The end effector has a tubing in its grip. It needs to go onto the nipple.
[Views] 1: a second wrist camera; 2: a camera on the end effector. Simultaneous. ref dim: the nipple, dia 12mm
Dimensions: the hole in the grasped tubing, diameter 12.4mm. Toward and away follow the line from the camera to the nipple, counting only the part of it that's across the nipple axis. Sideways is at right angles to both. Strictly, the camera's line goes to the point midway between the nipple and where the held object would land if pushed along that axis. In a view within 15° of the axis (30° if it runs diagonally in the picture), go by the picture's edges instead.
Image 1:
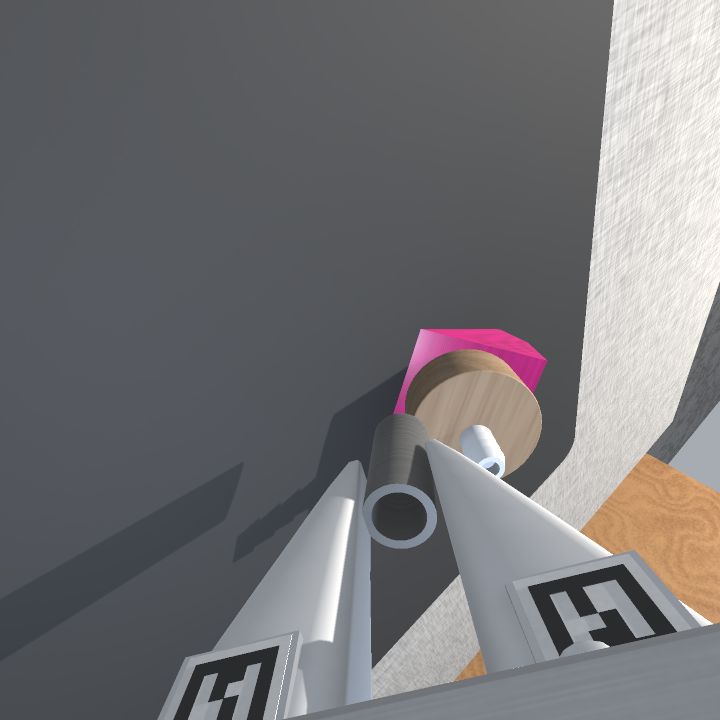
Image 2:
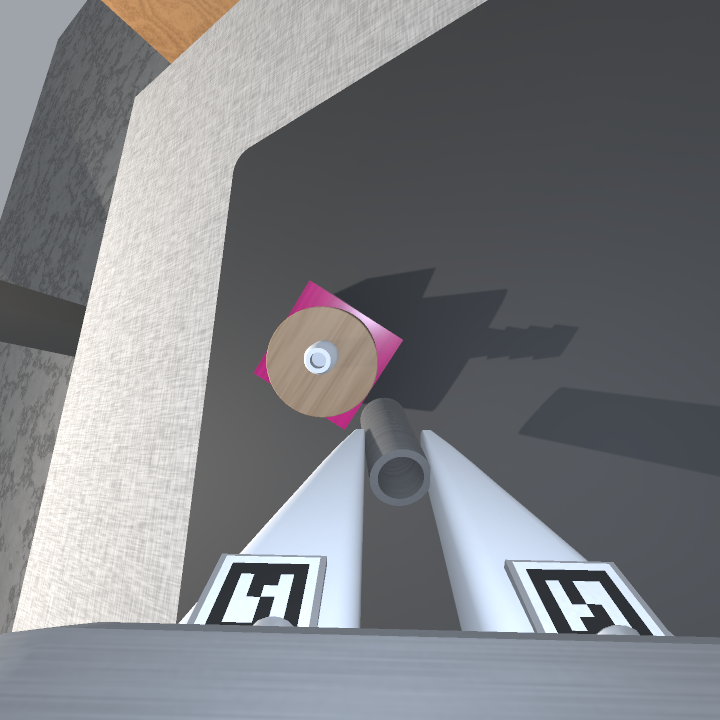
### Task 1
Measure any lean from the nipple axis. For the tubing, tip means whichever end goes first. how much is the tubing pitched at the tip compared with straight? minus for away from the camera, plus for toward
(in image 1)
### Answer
-7°
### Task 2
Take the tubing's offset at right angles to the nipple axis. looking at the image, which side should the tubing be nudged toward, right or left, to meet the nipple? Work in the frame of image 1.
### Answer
right
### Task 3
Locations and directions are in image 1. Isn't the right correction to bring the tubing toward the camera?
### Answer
No
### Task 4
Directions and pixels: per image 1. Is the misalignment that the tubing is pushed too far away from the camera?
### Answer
No
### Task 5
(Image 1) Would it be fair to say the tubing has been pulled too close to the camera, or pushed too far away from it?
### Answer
pulled
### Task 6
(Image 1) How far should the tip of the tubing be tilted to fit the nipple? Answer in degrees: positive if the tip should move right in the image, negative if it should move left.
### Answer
-5°
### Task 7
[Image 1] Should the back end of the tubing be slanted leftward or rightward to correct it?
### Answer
It should be slanted rightward.
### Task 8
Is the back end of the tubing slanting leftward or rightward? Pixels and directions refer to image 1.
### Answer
It slants leftward.
